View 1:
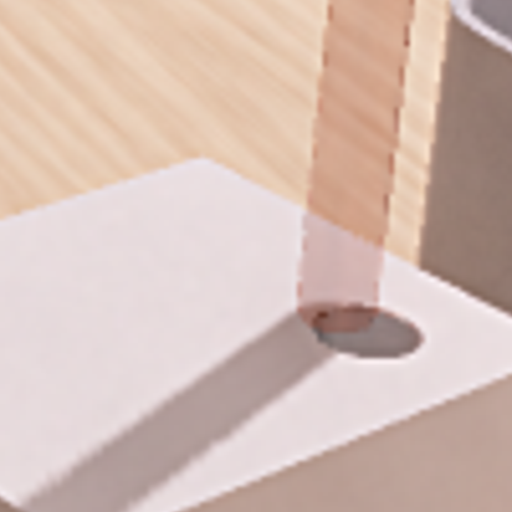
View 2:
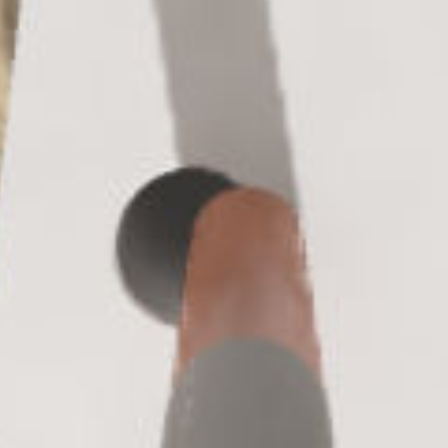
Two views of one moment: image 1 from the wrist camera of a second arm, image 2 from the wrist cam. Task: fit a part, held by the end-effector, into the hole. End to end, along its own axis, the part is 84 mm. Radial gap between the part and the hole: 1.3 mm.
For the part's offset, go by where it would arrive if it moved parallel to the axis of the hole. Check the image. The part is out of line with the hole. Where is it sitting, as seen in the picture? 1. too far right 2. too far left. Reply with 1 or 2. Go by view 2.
1

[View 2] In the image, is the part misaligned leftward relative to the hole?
No

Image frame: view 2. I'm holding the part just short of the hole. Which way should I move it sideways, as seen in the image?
Left.
